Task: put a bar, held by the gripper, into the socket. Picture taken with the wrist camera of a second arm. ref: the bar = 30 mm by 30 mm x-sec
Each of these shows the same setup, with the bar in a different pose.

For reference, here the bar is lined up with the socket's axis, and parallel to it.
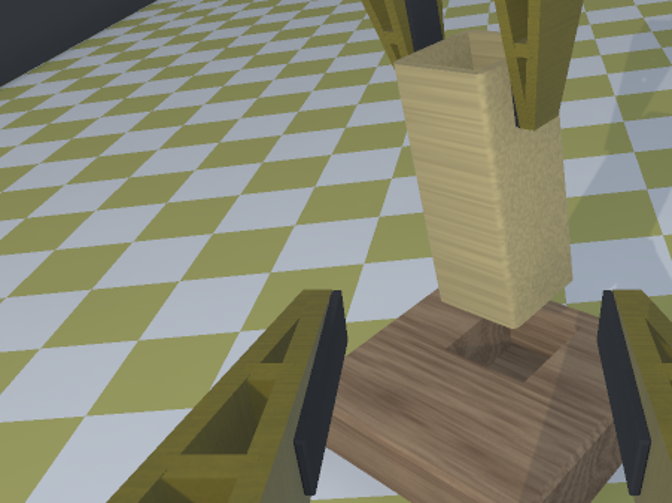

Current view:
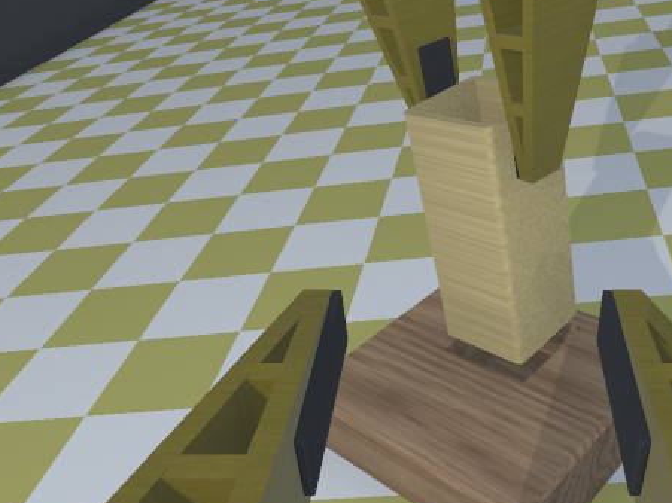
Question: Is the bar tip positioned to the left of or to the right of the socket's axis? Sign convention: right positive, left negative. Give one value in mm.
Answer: 0
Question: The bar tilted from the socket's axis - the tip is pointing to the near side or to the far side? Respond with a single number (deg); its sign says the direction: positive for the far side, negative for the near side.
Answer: 0
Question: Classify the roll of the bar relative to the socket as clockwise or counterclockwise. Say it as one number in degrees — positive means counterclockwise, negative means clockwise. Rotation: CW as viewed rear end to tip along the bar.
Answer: 0
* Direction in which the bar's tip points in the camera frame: [0.14, 0.84, 0.53]

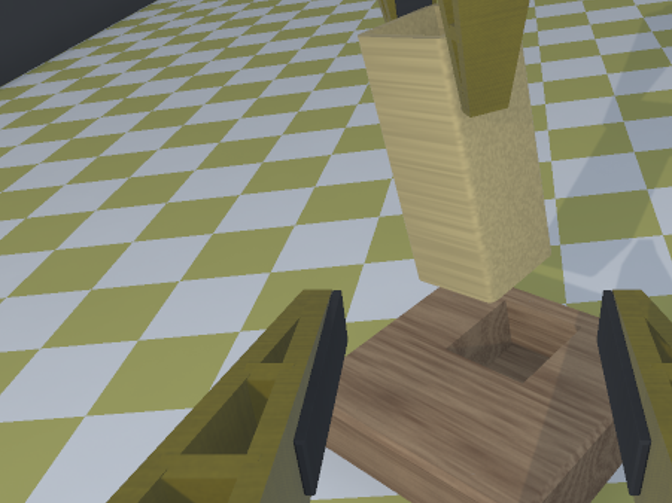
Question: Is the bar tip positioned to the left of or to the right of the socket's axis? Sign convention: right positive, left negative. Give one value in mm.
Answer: -5
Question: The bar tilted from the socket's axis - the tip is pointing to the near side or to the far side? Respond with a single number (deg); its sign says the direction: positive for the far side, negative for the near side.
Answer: -1
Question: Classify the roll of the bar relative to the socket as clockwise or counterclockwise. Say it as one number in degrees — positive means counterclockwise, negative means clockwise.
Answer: 1
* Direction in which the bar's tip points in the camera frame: [0.17, 0.84, 0.51]

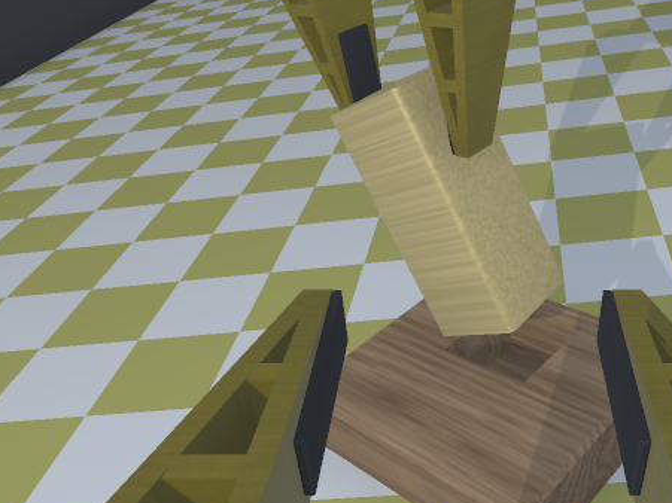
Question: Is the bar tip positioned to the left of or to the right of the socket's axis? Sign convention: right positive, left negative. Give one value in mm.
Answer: -2
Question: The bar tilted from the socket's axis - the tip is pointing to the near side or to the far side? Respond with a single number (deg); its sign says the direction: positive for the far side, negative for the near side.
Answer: -13
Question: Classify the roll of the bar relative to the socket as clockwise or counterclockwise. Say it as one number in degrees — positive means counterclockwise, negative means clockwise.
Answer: 5
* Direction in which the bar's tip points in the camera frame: [0.42, 0.86, 0.29]

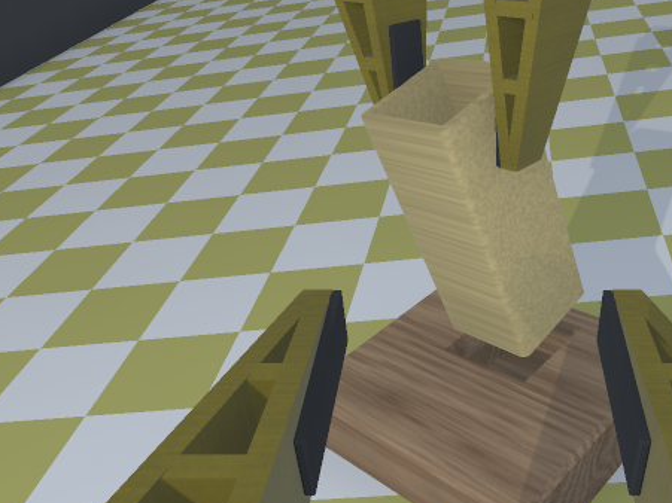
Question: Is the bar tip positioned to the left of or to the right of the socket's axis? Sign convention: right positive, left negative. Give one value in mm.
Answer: 2
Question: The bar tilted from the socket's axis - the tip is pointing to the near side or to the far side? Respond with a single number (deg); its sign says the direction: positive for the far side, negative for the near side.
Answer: 6
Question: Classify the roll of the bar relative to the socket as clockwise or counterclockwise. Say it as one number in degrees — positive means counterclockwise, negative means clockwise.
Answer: -2
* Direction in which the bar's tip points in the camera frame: [0.29, 0.75, 0.60]

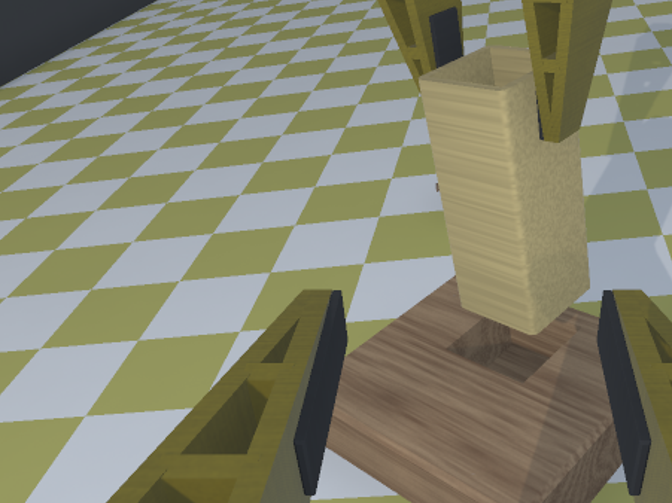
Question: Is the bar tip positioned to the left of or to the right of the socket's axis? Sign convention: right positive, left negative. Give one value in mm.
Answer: 5
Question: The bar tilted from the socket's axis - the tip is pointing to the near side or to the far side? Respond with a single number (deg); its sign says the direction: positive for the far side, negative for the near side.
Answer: 0
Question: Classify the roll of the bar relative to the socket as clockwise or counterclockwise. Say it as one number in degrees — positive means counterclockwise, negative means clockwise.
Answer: -1
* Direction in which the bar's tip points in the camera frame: [0.15, 0.84, 0.52]

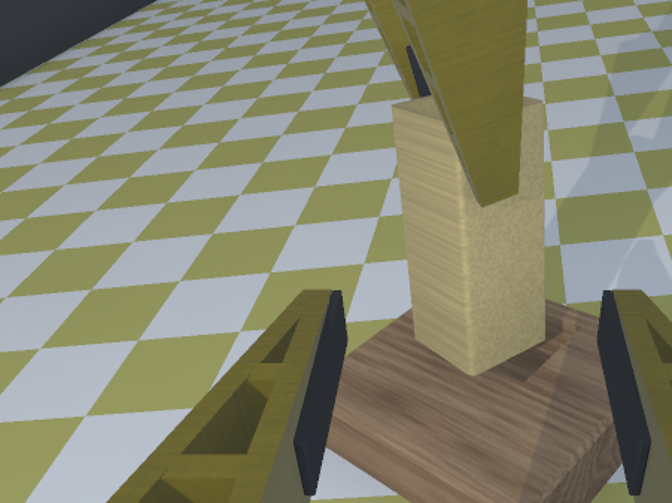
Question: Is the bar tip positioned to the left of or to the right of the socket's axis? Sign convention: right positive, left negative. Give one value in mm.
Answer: -10
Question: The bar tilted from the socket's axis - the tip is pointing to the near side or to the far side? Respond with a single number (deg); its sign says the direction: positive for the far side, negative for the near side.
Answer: -5
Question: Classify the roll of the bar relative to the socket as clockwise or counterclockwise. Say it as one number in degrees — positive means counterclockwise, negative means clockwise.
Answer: -10
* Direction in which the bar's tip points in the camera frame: [0.05, 0.90, 0.44]

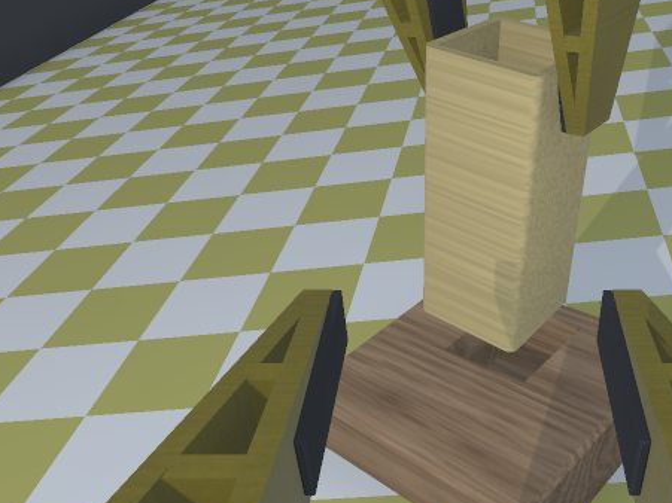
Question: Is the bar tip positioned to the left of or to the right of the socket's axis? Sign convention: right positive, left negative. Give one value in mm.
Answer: -4
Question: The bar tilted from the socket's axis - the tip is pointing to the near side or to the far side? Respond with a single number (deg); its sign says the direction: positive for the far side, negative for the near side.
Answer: 3
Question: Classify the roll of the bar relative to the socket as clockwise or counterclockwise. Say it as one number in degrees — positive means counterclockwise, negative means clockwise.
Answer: 5
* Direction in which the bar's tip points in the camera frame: [-0.05, 0.82, 0.57]
